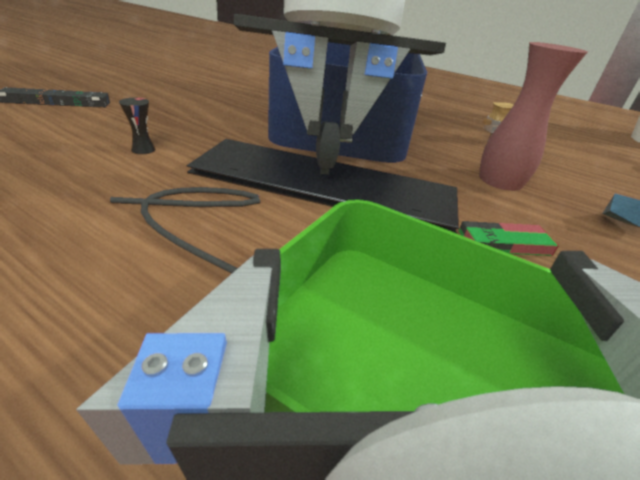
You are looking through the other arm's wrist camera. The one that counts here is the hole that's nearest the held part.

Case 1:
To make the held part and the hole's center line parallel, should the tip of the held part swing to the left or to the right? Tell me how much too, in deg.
0 degrees

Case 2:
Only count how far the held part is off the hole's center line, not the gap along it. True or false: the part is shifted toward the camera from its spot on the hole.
False

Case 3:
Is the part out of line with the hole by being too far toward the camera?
No

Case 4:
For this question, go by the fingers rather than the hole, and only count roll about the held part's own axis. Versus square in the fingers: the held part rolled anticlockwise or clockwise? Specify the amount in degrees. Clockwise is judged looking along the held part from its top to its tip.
Hard to tell from this view: somewhere between 19 degrees clockwise and 34 degrees anticlockwise. A closer look or another angle would help.

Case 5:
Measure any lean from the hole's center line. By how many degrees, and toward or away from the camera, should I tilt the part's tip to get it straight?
13 degrees, away from the camera.

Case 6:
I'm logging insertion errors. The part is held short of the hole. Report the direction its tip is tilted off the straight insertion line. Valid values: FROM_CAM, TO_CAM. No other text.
TO_CAM

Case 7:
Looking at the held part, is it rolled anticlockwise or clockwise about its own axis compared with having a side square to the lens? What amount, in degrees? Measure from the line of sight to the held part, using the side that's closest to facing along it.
Can't tell exactly from this view: probably between 11 degrees clockwise and 42 degrees anticlockwise. A closer look or another angle would help.

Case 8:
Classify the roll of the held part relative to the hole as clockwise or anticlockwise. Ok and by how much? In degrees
Hard to tell from this view: probably between 7 degrees anticlockwise and 60 degrees anticlockwise. A closer look or another angle would help.

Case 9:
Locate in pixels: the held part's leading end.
(324, 173)

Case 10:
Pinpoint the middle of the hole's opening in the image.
(321, 188)

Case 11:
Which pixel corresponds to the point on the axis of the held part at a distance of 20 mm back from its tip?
(327, 144)

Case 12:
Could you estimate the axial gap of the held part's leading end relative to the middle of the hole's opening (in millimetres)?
9.3 mm

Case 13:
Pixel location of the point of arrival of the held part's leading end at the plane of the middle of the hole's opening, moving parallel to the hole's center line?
(323, 185)
